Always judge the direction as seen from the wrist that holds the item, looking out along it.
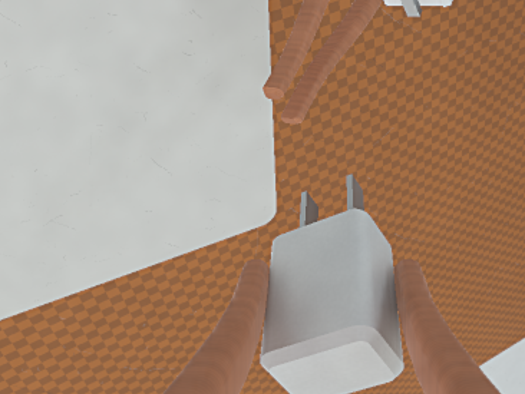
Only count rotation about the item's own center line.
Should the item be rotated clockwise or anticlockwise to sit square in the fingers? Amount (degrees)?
clockwise, 27 deg

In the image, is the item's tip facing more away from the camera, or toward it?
away
